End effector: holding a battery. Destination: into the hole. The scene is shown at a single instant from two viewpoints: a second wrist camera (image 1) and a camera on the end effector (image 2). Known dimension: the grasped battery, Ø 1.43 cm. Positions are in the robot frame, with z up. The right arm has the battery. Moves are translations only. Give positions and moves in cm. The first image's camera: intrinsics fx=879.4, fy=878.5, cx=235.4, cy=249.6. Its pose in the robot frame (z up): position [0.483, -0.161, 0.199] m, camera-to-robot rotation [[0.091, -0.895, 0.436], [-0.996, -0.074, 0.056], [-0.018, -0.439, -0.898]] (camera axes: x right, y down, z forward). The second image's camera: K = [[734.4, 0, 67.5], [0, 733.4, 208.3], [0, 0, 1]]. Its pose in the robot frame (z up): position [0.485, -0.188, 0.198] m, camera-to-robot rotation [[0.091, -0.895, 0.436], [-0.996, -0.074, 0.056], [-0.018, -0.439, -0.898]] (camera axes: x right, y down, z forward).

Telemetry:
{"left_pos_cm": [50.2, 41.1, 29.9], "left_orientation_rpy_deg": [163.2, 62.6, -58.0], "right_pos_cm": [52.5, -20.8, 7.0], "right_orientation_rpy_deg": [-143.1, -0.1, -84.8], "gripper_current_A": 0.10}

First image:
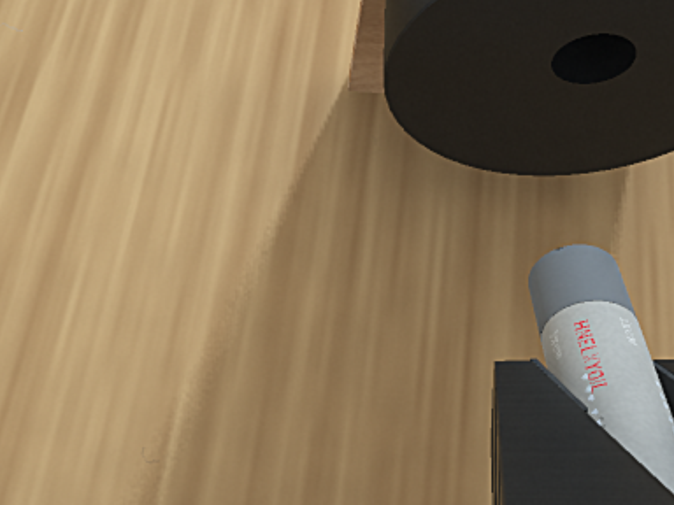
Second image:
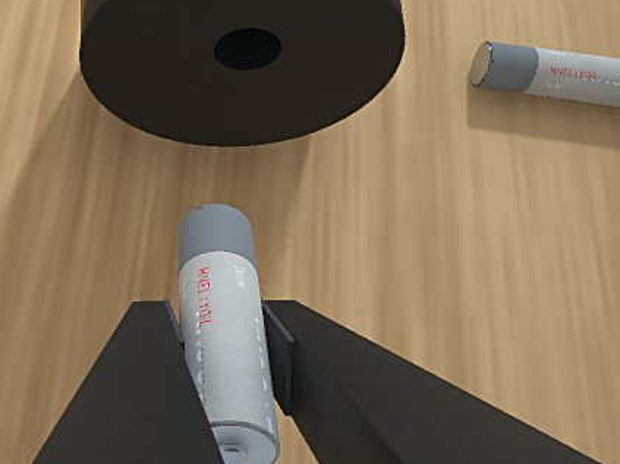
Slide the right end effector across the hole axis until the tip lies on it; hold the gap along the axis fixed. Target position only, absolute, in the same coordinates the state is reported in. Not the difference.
[52.5, -21.5, 7.0]
